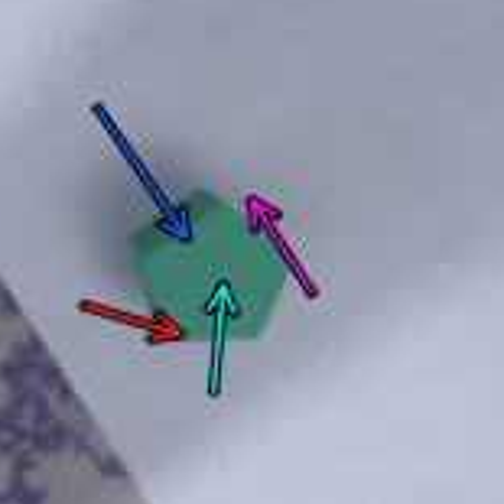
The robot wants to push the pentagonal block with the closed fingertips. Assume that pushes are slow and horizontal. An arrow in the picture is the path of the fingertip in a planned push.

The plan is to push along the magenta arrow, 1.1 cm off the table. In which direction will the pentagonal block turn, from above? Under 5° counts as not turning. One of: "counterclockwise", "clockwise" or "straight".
counterclockwise
